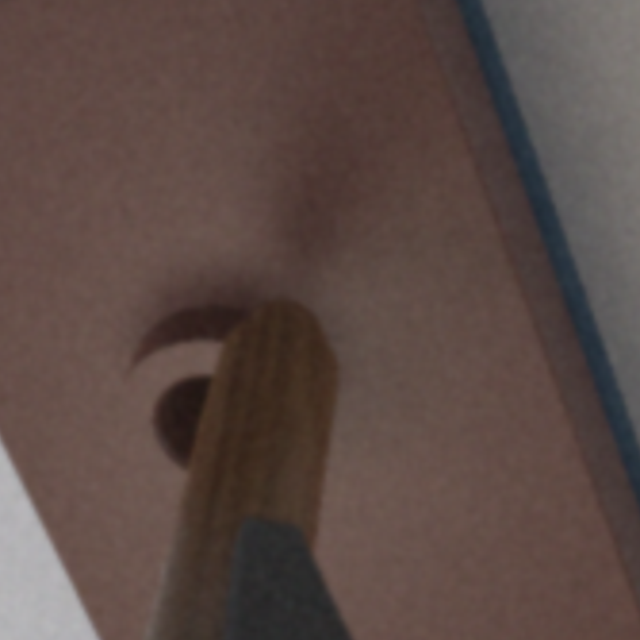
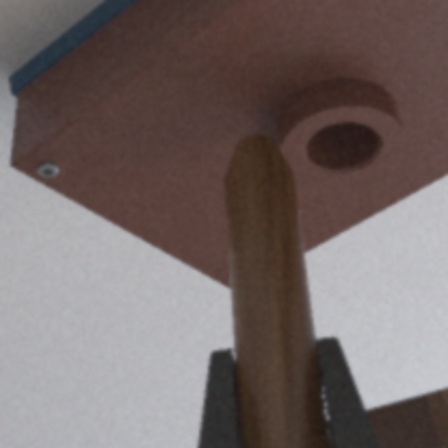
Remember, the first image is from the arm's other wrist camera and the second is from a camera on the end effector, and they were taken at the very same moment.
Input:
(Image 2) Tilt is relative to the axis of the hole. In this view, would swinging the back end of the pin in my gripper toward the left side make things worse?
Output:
Yes
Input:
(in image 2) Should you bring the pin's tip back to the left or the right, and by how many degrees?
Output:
The left, 2°
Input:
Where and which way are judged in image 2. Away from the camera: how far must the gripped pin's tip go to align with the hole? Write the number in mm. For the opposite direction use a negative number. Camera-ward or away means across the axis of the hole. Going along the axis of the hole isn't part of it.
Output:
4.8
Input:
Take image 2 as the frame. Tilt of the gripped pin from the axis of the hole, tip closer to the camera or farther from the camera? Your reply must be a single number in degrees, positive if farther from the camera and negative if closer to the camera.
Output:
1
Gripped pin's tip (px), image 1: (286, 329)
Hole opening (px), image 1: (217, 428)
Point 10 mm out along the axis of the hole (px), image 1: (201, 485)
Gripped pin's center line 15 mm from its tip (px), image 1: (269, 411)
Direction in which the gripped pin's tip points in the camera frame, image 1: [0.23, -0.39, 0.89]
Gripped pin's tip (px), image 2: (256, 147)
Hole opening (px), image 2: (342, 148)
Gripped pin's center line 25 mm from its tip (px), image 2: (267, 261)
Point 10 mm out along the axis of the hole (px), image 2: (352, 191)
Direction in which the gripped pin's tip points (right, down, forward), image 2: [-0.02, -0.67, 0.74]
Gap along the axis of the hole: 0.3 mm
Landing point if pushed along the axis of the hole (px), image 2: (255, 146)
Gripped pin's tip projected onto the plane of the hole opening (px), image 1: (286, 328)
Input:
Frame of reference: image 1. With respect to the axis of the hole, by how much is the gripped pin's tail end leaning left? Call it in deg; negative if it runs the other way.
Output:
-1
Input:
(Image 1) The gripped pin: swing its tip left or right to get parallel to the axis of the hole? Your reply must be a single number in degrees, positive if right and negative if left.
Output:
1
